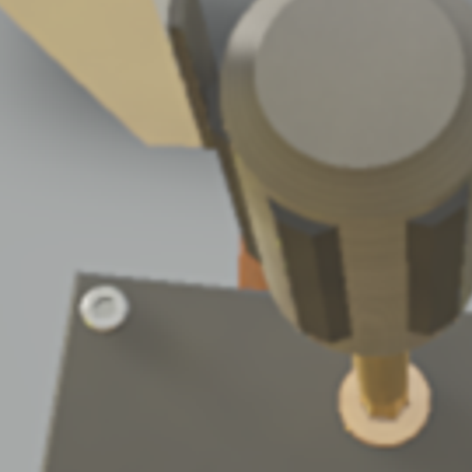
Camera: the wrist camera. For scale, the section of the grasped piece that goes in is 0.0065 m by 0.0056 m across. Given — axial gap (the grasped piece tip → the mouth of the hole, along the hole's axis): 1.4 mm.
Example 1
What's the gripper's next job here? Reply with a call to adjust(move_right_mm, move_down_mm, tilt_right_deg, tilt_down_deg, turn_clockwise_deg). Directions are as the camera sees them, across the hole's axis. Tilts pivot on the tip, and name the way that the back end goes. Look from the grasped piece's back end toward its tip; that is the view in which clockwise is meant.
adjust(0.0, 0.0, 0, 0, 3)
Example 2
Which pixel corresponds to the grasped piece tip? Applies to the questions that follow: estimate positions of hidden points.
(384, 398)
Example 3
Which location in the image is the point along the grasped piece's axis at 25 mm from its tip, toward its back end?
(380, 349)
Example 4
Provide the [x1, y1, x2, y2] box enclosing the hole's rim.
[360, 377, 409, 423]
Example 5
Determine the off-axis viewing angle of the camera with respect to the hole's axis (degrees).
13
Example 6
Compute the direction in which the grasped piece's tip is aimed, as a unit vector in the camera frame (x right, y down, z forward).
[0.01, 0.32, 0.95]
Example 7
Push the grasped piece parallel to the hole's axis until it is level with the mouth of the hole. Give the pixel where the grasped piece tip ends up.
(384, 400)
